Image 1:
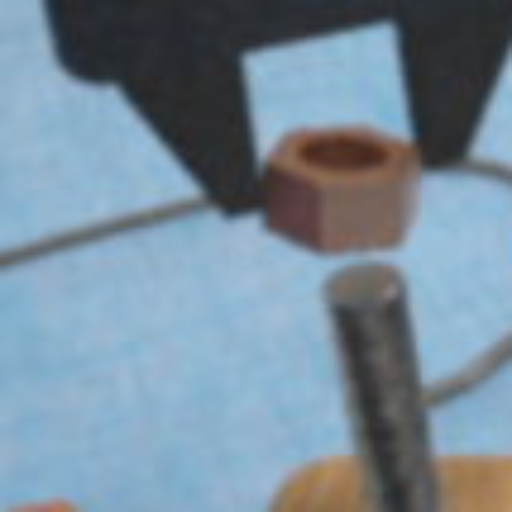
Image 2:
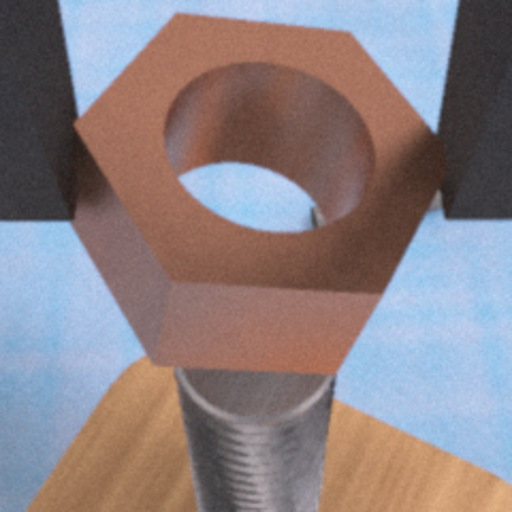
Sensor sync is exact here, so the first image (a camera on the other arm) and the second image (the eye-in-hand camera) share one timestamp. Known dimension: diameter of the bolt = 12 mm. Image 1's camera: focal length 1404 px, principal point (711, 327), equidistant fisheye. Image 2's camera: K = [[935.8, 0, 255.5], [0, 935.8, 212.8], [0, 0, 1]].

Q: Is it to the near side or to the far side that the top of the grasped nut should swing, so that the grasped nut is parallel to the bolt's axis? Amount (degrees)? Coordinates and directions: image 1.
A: 0°

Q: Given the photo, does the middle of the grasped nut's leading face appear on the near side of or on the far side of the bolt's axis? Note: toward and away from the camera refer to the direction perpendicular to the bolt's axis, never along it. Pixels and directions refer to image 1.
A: Far side

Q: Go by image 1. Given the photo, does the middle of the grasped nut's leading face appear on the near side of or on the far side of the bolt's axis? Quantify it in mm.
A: 4 mm to the far side

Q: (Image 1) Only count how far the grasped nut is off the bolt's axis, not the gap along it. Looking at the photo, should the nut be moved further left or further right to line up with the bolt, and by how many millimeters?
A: Further right, 2 mm

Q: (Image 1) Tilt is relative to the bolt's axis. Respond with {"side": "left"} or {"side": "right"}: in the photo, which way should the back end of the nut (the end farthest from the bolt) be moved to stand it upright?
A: {"side": "left"}
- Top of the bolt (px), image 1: (362, 280)
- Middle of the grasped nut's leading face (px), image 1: (340, 222)
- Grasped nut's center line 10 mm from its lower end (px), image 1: (343, 155)
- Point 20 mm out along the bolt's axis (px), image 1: (340, 147)
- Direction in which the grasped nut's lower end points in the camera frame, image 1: [-0.16, 0.87, 0.48]
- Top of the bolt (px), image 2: (256, 344)
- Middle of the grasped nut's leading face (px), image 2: (241, 237)
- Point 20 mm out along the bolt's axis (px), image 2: (254, 162)
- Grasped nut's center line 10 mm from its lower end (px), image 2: (270, 143)
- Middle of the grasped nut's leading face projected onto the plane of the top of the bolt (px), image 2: (243, 296)
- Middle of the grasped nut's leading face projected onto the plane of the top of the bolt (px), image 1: (348, 269)

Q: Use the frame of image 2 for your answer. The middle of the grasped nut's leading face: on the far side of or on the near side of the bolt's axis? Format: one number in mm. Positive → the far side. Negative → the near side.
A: 4

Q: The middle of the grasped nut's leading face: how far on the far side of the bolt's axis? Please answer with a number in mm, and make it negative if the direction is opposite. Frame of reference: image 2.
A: 4
